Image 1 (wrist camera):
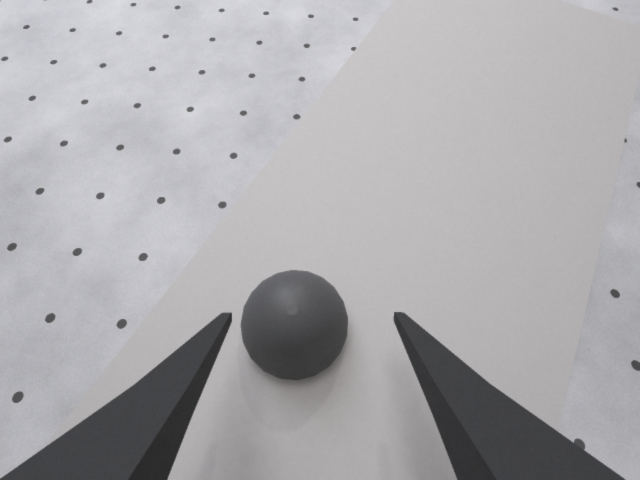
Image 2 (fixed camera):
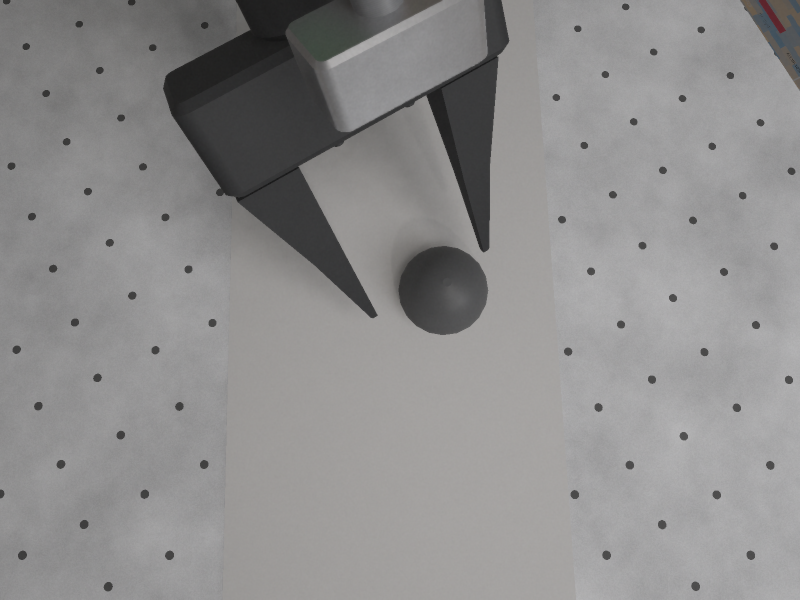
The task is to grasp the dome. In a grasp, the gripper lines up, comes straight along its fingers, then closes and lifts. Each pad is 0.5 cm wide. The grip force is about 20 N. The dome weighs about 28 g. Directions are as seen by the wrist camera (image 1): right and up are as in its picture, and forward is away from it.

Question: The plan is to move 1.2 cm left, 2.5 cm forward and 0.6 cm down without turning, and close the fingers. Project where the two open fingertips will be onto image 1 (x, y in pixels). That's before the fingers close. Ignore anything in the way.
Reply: (220, 317) and (359, 316)

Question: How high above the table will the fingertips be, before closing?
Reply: 0.9 cm

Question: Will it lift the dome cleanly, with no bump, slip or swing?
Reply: Yes

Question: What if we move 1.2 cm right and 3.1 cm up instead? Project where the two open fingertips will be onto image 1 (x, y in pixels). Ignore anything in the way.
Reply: (258, 246) and (420, 246)
